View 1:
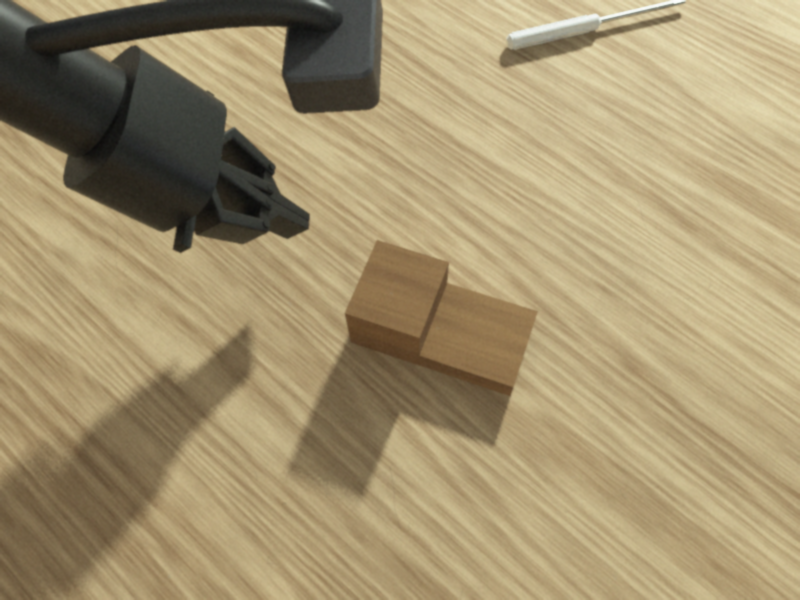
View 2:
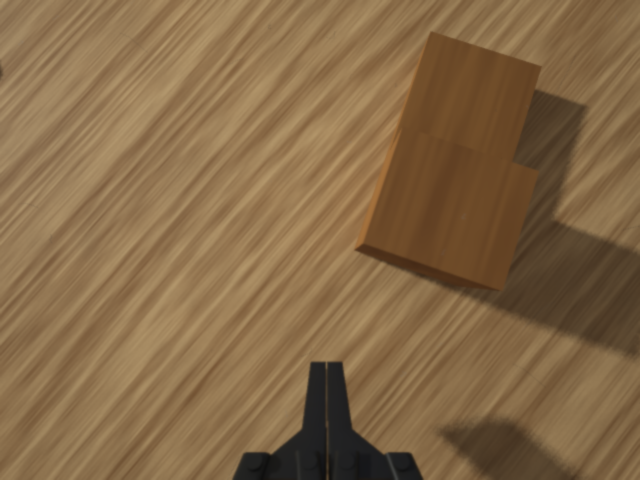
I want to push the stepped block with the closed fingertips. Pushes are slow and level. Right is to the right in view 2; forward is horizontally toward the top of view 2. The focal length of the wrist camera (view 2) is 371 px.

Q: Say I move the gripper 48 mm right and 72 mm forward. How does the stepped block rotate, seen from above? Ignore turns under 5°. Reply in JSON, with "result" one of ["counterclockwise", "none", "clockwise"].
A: {"result": "none"}

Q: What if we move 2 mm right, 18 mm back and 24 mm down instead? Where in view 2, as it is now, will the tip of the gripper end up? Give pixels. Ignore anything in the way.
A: (331, 406)

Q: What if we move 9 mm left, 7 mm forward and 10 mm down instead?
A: (304, 354)

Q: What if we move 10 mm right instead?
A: (353, 379)

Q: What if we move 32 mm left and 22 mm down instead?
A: (253, 364)

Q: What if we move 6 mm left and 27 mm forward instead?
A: (311, 305)

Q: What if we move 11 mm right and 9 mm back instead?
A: (357, 404)

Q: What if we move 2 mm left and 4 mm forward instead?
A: (322, 369)
